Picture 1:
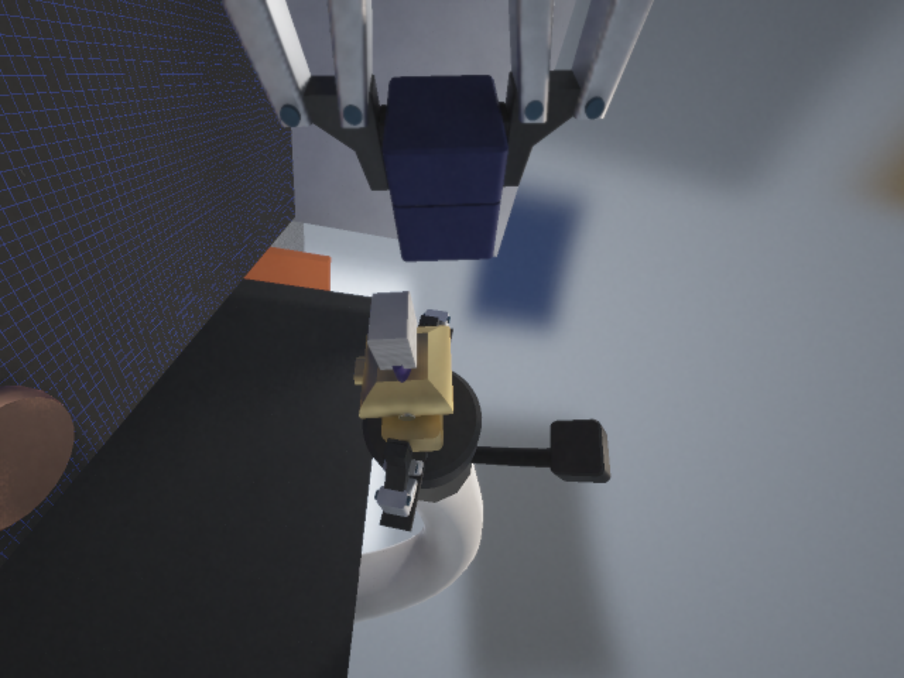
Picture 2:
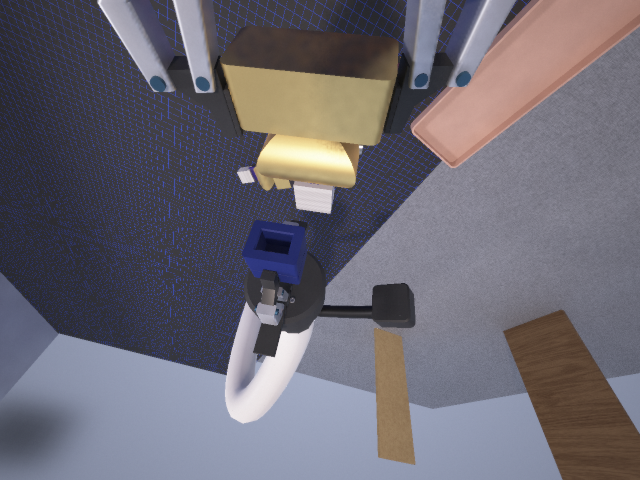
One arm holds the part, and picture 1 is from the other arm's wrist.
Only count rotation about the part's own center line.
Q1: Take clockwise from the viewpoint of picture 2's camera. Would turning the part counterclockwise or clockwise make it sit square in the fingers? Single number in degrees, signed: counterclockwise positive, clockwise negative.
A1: 12.5
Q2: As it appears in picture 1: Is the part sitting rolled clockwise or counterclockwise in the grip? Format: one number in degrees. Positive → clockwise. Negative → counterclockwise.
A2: -12.5
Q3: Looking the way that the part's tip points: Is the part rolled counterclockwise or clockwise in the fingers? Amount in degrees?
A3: 12.5° clockwise
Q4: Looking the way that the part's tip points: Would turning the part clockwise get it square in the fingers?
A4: no
